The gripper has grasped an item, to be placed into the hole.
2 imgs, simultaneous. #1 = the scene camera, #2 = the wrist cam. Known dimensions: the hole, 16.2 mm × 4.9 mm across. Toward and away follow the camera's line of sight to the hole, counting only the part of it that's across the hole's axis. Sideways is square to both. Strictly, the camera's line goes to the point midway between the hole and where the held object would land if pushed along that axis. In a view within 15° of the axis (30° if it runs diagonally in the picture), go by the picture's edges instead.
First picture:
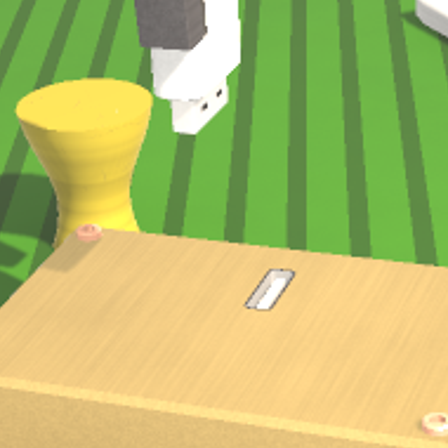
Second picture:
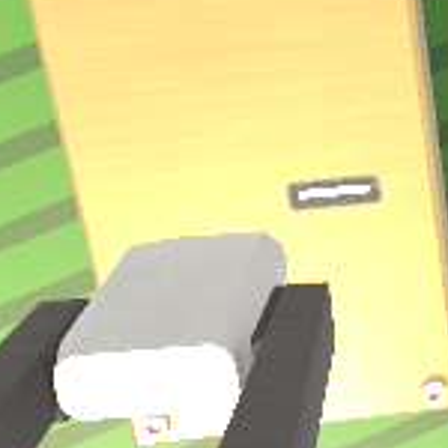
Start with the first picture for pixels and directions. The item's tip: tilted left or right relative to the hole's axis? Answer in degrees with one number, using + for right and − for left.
0
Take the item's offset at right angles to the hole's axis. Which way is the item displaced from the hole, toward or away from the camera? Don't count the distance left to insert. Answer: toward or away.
toward
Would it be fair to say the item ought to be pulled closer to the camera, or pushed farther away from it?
pushed
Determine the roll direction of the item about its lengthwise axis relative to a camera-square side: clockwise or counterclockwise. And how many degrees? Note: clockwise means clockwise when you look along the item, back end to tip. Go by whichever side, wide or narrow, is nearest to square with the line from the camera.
24° clockwise
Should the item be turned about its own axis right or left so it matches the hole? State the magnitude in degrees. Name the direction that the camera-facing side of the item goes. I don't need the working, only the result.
2° right
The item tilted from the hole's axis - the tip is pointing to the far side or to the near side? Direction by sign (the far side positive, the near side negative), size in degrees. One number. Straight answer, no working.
0
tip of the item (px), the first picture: [200, 117]
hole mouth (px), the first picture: [270, 289]
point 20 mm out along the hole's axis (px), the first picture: [266, 197]
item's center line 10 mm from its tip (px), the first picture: [197, 65]
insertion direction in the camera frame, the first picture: [0.06, 0.86, 0.50]
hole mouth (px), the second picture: [334, 192]
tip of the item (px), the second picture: [216, 247]
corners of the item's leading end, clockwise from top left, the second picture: [159, 237], [269, 229], [273, 257], [164, 265]
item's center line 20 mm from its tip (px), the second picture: [187, 304]
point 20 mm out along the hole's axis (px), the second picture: [322, 232]
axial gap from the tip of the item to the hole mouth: 41 mm
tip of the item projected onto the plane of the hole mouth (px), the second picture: [261, 161]
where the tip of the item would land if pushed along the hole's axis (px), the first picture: [213, 313]
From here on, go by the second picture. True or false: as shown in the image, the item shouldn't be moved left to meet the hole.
True
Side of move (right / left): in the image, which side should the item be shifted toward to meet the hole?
Right
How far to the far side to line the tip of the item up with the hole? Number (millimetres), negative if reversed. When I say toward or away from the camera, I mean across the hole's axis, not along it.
1
